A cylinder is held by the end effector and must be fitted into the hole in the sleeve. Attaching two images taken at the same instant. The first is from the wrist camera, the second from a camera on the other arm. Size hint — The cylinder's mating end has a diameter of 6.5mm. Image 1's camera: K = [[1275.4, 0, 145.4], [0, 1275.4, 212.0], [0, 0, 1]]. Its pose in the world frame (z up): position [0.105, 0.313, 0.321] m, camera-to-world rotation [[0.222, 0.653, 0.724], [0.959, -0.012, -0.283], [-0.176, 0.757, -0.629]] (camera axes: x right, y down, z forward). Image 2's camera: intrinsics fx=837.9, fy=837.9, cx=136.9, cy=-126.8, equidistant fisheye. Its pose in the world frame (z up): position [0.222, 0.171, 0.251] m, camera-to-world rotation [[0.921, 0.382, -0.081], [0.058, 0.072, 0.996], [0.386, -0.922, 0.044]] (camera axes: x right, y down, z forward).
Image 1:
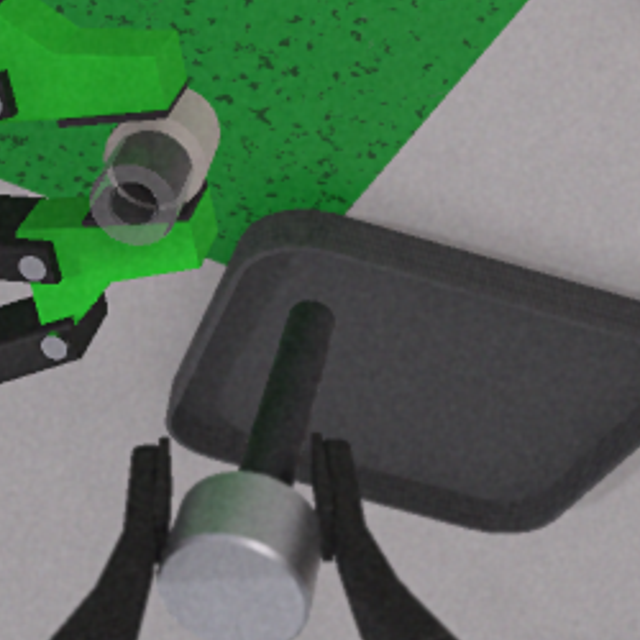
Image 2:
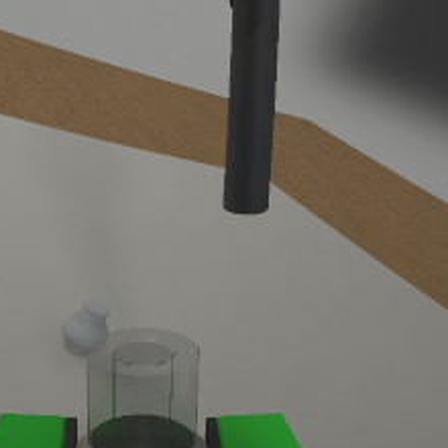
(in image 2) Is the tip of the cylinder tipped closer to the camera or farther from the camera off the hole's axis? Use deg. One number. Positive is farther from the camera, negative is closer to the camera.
3
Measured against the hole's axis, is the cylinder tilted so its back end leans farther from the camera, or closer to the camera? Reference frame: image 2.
closer
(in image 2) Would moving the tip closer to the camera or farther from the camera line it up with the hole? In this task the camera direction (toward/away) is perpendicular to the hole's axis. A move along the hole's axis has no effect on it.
closer
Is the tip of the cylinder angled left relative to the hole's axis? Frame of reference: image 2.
yes
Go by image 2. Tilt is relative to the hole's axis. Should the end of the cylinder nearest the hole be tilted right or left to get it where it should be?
right
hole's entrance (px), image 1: (133, 205)
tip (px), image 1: (311, 320)
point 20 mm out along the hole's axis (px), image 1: (98, 274)
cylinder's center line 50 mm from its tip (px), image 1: (233, 587)
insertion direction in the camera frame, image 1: [0.22, -0.45, 0.87]
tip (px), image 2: (245, 207)
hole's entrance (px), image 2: (143, 350)
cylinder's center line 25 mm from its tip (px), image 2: (255, 34)
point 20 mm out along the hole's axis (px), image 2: (144, 190)
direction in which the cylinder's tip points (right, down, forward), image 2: [-0.03, 1.00, -0.04]
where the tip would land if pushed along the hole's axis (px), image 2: (243, 273)
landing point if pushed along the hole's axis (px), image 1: (319, 282)
